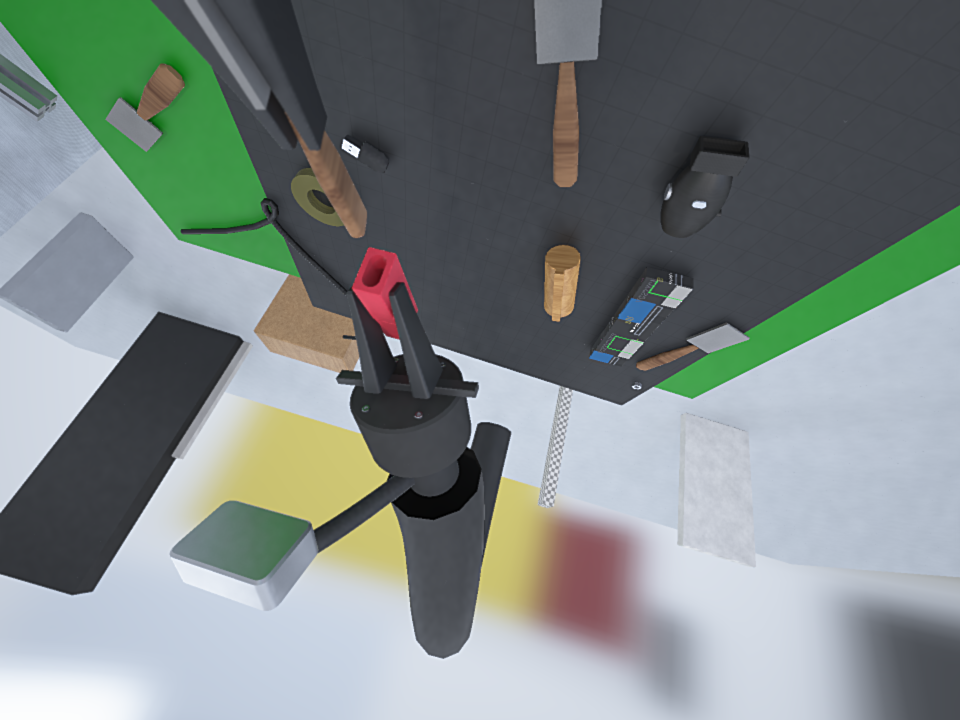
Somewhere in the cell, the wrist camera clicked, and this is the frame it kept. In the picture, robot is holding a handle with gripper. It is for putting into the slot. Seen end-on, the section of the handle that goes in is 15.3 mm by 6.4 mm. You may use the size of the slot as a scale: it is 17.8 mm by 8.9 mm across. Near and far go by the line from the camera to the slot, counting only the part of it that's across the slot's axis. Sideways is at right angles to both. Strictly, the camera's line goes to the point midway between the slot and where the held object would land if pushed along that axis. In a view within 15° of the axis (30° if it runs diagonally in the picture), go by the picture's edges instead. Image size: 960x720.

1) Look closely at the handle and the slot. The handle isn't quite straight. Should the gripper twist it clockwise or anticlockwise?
clockwise
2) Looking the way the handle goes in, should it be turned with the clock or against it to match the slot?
With it
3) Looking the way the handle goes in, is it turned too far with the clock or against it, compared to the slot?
Against it
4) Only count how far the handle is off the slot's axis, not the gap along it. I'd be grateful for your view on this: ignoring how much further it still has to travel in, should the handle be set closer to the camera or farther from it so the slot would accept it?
closer
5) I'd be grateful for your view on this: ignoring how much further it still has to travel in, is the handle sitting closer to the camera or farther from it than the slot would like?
farther
